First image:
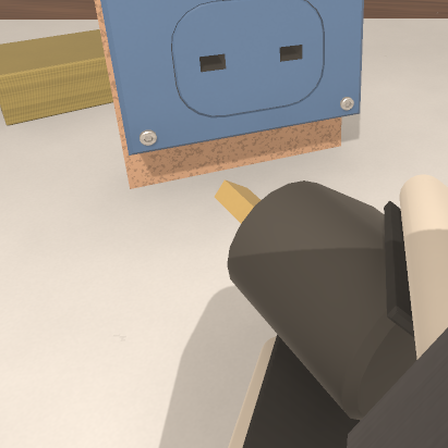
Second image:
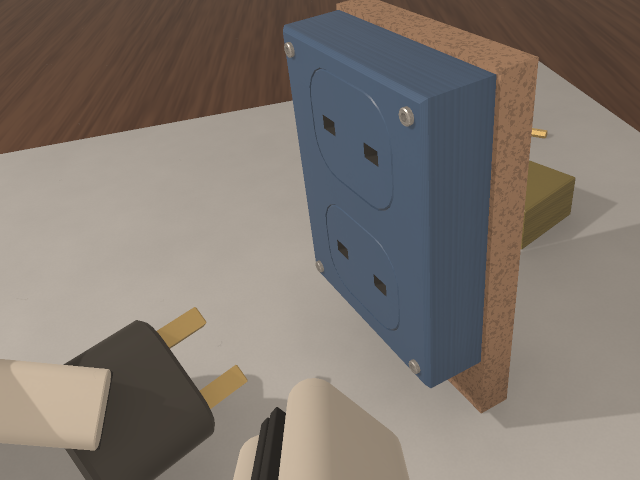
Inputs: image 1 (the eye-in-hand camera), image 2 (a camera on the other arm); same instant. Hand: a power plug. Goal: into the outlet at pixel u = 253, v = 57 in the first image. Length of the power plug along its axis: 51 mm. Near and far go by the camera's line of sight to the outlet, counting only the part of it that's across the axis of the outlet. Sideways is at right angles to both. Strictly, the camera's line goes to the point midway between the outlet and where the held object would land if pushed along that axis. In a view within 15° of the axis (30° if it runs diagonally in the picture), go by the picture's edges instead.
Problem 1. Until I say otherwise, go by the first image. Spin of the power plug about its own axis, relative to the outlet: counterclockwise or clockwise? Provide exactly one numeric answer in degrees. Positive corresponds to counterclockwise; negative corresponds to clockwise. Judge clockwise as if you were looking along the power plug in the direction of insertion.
-40
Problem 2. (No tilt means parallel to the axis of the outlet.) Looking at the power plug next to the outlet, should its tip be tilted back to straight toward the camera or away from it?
Its tip should be tilted back away from the camera.
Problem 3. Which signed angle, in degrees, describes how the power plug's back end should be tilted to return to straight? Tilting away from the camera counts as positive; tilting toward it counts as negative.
-6°
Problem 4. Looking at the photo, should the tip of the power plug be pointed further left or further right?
It should be pointed further right.
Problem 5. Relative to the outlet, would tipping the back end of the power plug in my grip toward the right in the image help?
No
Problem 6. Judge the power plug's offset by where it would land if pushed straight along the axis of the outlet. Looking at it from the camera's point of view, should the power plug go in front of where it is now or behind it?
front
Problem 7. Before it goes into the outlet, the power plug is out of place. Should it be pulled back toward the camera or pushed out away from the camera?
Pulled back
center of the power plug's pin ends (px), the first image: (267, 204)
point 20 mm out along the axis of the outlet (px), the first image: (274, 86)
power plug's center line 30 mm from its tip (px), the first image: (354, 281)
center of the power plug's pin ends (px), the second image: (220, 344)
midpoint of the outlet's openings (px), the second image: (360, 266)
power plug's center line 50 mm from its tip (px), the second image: (73, 446)
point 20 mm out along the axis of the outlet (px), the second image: (303, 291)
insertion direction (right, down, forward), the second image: [0.87, -0.36, 0.33]
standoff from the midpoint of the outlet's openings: 46 mm
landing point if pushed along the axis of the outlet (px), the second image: (348, 287)
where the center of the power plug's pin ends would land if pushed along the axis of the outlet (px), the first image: (221, 112)
